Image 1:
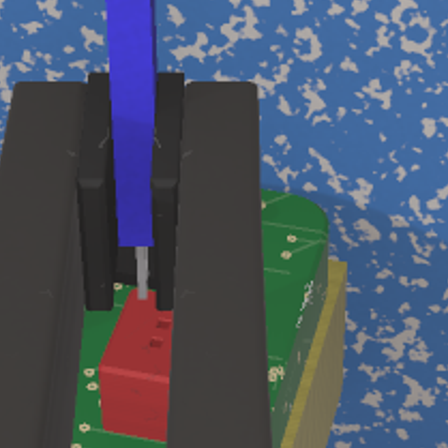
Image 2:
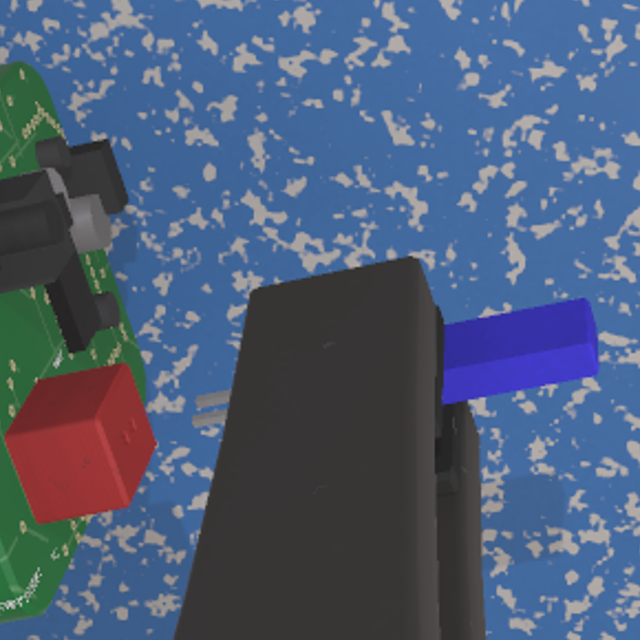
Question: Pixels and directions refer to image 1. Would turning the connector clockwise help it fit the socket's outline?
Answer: Yes.
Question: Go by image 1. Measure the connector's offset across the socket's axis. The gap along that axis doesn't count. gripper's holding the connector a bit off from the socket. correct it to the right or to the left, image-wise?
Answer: to the right
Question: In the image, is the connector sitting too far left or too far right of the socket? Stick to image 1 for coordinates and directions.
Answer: Left
